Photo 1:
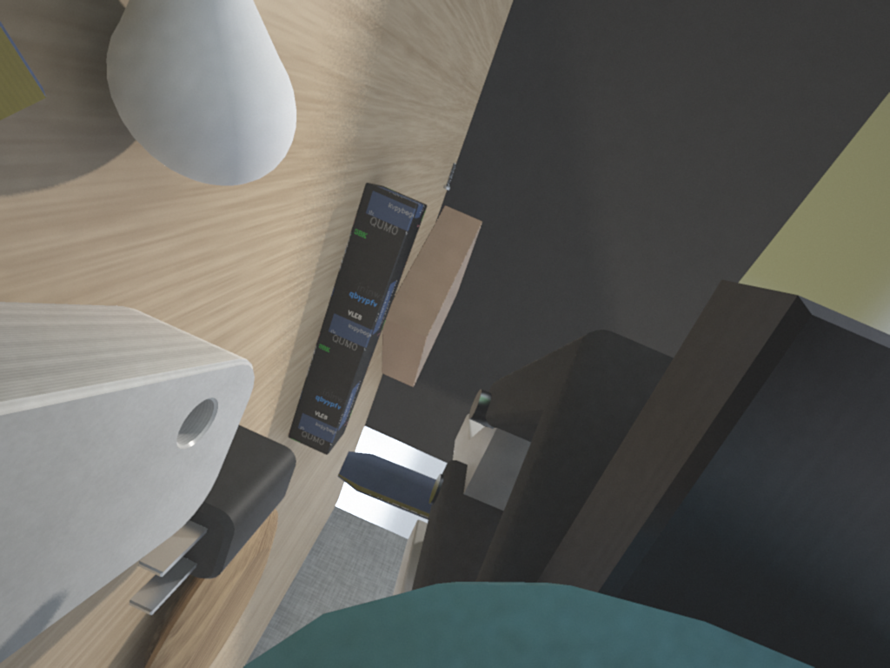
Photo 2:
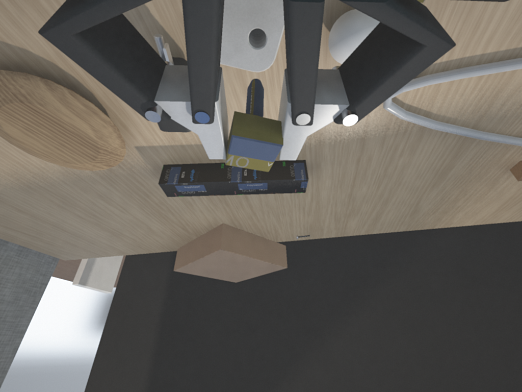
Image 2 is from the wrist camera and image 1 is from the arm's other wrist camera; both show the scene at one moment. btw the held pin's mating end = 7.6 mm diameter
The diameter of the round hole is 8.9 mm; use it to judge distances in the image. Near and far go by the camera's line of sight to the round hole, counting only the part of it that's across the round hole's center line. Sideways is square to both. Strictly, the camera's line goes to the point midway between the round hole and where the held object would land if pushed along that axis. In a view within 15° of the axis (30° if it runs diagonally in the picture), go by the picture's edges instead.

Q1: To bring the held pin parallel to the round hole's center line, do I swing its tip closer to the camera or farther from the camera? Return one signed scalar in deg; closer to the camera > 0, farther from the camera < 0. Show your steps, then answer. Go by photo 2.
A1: If it were straight, the held pin would be seen about 32° from end-on
It's seen about 38° from end-on
Its back end leans 38 - 32 = 6° farther from the camera, so its tip points closer to the camera
Answer: -6
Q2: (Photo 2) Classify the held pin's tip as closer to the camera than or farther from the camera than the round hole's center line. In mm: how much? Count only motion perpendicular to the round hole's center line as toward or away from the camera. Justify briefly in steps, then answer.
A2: Photo 2: tip at (256, 83), round hole at (257, 39)
Photo 1: tip at (343, 463), round hole at (198, 422)
Let g be the gap along the axis, d the offset away from photo 2's camera, and s the offset to the right in photo 2
s ≈ -0.8 mm
In photo 2 it looks 17.0 mm out along the axis: 0.4 g + 0.92 d + 0.01 s = 17.0
In photo 1 it looks 26.3 mm out along the axis: 0.91 g + 0.32 d - 0.28 s = 26.3
Solving: g = 26.2 mm, d = 7.1 mm
Answer: farther, 7.1 mm
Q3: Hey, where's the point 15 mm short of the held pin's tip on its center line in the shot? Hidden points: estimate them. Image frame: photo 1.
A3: (412, 491)
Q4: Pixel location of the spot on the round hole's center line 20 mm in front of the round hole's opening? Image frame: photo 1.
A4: (297, 468)
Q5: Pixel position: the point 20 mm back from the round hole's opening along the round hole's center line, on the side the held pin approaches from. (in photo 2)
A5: (257, 60)
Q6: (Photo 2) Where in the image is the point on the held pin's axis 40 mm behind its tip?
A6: (252, 154)
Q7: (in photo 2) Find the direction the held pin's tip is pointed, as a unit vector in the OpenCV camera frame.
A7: [0.03, -0.90, 0.44]
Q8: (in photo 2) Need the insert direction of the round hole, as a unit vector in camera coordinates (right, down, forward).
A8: [-0.01, -0.84, 0.54]
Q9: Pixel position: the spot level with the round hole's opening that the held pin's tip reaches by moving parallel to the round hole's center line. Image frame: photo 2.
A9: (256, 54)
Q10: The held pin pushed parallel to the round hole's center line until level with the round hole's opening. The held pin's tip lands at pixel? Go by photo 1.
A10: (224, 409)
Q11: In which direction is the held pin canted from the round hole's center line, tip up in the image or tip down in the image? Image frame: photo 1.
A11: down
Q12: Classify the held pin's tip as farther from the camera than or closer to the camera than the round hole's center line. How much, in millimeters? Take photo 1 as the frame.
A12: farther, 6.1 mm
